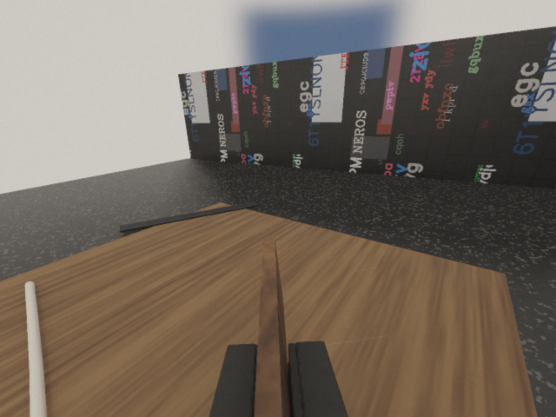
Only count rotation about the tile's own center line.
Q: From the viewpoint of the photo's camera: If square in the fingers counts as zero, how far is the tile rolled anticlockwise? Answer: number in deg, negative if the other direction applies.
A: 6
